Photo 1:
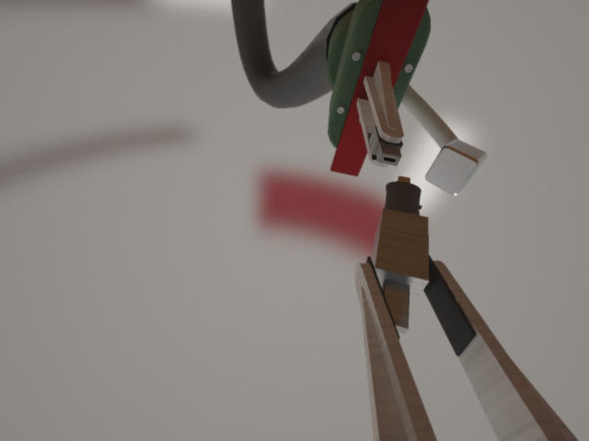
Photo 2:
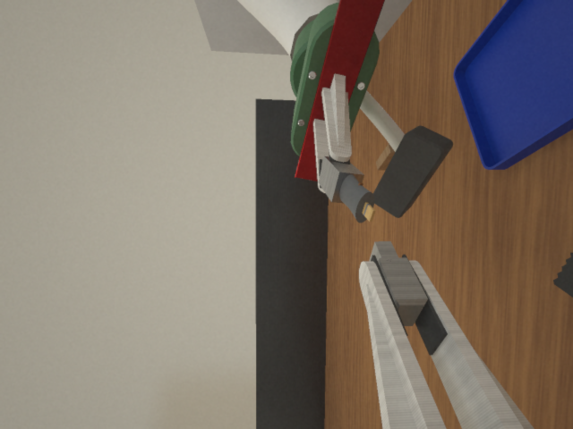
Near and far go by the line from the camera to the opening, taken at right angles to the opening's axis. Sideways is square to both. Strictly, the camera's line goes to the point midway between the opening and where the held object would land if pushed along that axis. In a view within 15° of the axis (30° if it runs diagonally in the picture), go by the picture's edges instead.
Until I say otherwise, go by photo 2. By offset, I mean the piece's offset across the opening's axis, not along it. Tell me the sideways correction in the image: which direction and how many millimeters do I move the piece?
Left, 2 mm
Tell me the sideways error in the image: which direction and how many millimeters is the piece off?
Right, 2 mm
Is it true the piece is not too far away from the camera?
Yes
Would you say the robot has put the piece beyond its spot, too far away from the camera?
No
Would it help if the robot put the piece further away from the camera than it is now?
Yes
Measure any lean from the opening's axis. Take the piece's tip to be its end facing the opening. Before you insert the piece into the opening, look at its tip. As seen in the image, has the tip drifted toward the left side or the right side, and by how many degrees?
The right side, 10.5 degrees
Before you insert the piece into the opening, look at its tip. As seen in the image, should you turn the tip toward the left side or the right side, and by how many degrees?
The left side, 10.5 degrees
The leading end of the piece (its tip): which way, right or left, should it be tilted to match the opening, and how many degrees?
Left, 10.5°
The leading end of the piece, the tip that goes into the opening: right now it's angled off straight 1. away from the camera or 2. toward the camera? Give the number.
2
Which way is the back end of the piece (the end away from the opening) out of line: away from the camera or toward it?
Away from the camera
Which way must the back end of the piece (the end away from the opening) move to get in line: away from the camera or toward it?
Toward it
